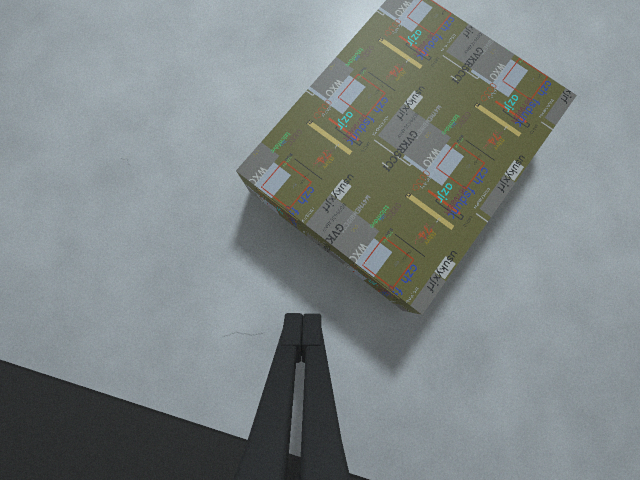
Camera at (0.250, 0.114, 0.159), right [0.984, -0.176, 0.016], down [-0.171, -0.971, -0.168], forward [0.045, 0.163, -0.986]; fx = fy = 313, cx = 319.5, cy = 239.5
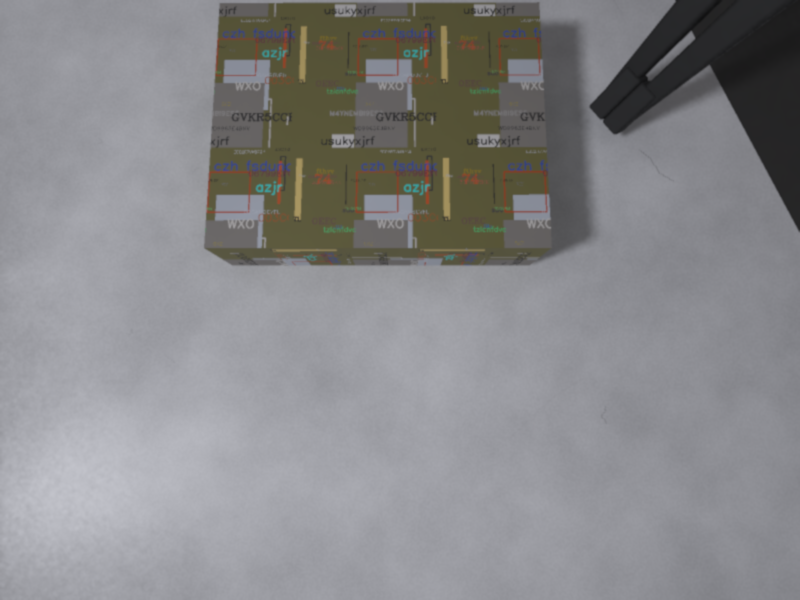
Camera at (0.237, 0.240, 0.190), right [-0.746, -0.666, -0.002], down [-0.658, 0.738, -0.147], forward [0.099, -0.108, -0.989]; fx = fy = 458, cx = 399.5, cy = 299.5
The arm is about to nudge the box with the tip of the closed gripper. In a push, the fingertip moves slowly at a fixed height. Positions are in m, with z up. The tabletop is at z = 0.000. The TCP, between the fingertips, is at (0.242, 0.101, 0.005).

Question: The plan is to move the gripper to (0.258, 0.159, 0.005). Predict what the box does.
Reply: It slides, and turns clockwise by about 10° (seen from above).

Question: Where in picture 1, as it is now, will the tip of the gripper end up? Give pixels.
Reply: (314, 202)

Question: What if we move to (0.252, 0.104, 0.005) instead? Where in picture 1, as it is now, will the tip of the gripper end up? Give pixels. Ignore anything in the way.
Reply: (322, 312)
